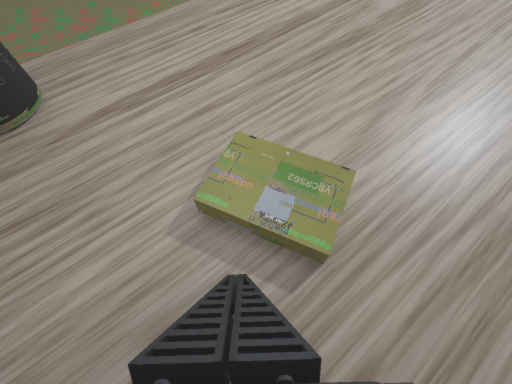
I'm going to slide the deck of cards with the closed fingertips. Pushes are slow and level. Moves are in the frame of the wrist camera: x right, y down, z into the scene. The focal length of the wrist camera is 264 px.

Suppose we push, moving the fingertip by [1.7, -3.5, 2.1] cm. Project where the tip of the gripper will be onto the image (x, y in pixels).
[268, 208]

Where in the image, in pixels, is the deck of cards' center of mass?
[276, 191]

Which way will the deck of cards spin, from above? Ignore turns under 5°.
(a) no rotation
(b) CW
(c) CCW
a

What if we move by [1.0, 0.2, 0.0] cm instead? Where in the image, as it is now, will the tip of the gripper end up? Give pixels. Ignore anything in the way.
[256, 284]
